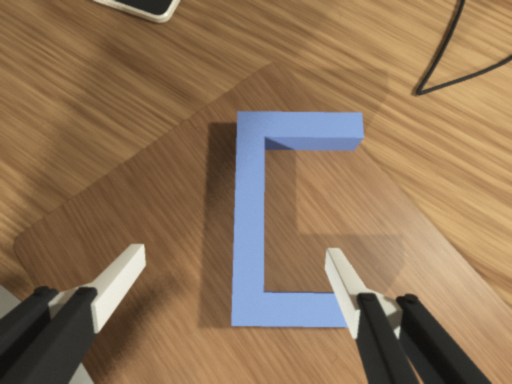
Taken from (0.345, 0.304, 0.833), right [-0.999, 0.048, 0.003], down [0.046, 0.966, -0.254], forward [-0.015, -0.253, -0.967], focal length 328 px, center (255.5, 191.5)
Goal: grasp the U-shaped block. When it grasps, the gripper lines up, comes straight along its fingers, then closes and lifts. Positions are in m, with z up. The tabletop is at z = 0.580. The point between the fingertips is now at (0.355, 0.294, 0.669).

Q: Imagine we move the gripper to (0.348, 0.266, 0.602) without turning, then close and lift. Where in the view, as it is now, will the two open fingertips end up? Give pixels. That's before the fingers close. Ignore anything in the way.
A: (186, 221) and (312, 223)

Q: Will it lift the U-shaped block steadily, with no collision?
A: Yes.

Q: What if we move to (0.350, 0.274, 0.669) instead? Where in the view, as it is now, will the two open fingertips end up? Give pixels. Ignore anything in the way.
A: (155, 214) and (330, 217)

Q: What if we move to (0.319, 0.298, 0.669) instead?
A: (217, 260) and (398, 264)

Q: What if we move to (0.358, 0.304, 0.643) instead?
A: (153, 277) and (312, 280)

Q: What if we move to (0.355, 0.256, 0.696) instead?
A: (128, 163) and (329, 167)
